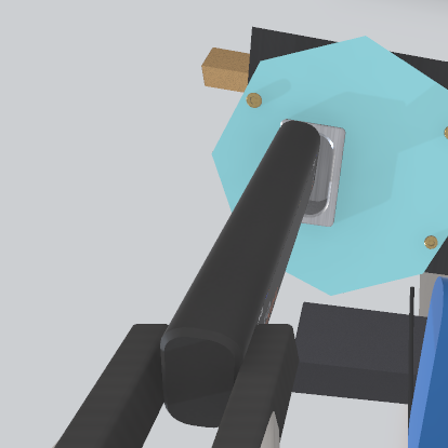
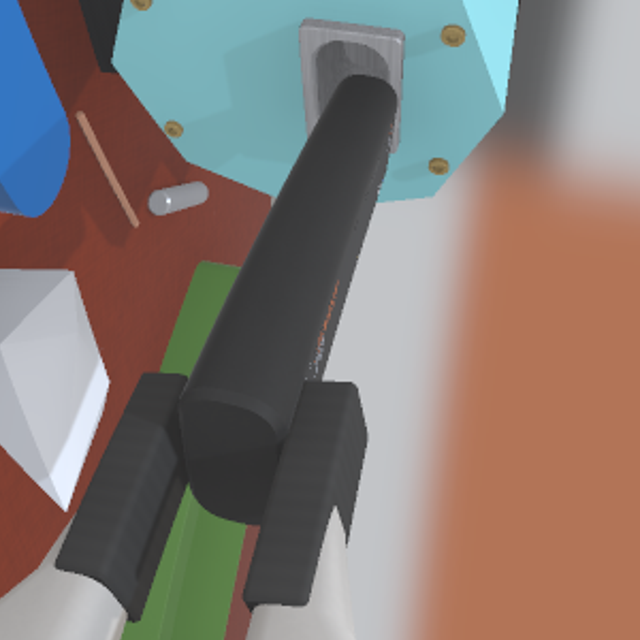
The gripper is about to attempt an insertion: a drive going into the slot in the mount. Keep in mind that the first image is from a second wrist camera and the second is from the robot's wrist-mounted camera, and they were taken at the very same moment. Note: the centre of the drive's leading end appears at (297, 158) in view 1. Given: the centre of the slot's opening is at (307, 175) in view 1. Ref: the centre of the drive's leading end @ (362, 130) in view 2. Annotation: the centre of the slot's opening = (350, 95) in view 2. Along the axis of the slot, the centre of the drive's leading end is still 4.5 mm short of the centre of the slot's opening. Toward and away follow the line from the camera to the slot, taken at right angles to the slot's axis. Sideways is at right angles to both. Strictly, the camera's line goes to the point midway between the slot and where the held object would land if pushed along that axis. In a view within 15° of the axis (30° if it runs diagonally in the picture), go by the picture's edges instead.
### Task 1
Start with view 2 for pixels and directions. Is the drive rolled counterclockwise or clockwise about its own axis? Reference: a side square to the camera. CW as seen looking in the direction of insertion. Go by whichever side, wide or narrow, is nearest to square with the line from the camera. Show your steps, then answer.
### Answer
Across its tip, its midline runs from (336, 125) to (387, 135)
Square to the camera, that would run from (337, 120) to (386, 140)
So it's rolled about 13° counterclockwise
=> counterclockwise

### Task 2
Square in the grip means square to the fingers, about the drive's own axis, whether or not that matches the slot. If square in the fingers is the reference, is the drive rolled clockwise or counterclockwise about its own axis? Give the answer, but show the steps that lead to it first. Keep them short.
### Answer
Across its tip, its midline runs from (336, 125) to (387, 135)
Square in the fingers, that would run from (336, 131) to (388, 129)
So it's rolled about 14° clockwise
=> clockwise

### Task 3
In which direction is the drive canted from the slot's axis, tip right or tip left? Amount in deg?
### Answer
4° right

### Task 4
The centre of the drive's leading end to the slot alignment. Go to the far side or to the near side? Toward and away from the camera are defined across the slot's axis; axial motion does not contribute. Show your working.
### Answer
Tip at (362, 130), slot at (350, 95)
Gap along the axis ≈ 4.5 mm
Pushed straight in, it lands at (366, 116)
Its miss has a component of 15.7 px to the far side
Scale that way ≈ 3.03 px/mm
Offset = 15.7 / 3.03 = 5.2 mm
=> near side

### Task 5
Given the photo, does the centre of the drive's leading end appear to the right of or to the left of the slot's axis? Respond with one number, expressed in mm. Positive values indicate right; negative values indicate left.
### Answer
4.9

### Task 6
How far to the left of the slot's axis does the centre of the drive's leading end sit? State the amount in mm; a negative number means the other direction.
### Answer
-4.9

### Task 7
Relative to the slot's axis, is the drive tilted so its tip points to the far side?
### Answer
yes

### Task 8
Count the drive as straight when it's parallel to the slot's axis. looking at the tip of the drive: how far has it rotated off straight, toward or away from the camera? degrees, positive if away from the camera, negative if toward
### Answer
+19°

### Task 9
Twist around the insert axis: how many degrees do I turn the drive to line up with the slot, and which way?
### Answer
4°, counterclockwise

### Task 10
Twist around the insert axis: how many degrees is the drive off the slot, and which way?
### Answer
4°, clockwise
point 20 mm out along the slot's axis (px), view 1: (299, 184)
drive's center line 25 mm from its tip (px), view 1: (281, 194)
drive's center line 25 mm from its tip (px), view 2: (338, 187)
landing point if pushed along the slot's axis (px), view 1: (299, 156)
